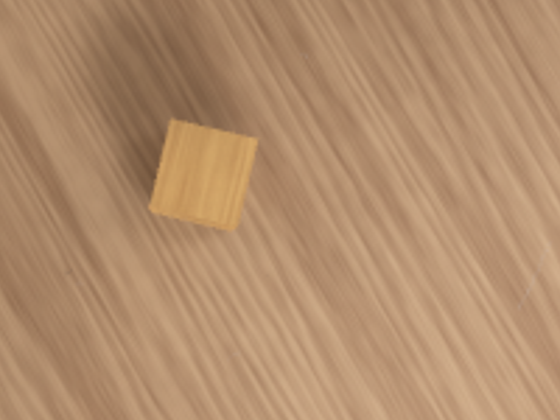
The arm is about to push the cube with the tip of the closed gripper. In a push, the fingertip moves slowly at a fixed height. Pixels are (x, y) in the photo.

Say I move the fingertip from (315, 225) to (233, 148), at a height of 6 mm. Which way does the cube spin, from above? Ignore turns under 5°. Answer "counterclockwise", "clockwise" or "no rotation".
counterclockwise
